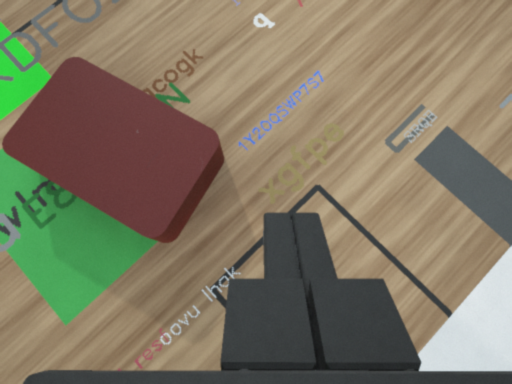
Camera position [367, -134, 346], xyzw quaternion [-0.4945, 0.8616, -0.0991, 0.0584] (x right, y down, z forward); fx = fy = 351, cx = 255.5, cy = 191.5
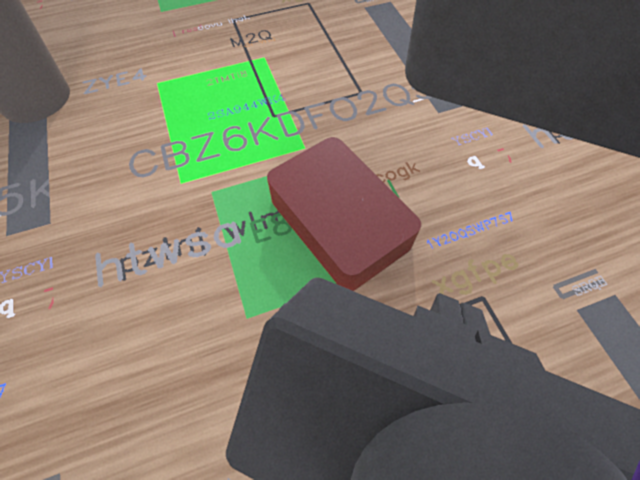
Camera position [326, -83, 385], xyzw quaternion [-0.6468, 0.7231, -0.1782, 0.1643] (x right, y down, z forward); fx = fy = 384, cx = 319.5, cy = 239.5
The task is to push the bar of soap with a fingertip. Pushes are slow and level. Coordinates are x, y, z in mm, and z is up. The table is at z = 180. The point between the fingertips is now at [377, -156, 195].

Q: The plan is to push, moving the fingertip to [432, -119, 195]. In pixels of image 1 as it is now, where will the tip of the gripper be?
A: [155, 165]

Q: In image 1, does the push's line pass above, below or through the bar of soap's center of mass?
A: Through it

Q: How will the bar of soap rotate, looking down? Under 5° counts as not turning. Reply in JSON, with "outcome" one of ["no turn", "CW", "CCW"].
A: {"outcome": "no turn"}

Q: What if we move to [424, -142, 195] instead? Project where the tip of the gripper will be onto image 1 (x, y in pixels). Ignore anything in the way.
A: [210, 153]

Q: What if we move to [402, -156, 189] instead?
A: [261, 183]
